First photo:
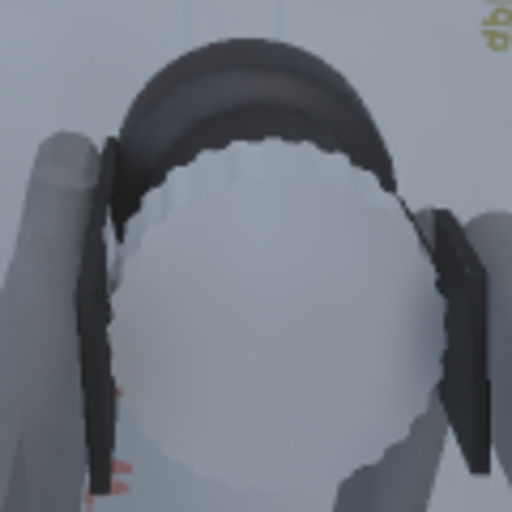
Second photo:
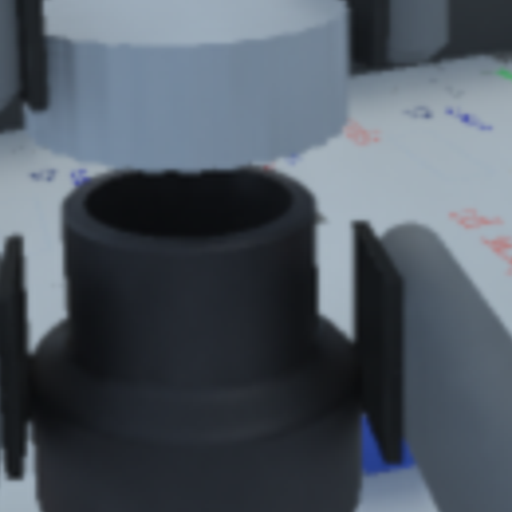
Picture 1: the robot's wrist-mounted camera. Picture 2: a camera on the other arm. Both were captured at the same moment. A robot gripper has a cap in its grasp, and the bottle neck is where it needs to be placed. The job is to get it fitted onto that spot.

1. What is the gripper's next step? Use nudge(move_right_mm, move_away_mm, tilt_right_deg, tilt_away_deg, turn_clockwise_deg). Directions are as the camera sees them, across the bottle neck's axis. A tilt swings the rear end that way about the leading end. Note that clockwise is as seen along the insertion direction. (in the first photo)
nudge(0.0, 0.0, 0, 0, 0)
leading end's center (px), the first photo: (268, 289)
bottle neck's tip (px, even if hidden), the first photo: (263, 258)
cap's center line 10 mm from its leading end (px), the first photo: (274, 325)
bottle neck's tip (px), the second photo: (187, 198)
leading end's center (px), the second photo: (185, 118)
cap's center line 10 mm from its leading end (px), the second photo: (182, 33)
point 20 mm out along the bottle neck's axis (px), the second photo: (182, 31)
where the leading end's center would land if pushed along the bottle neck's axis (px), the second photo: (187, 198)
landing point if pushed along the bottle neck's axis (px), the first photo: (263, 258)
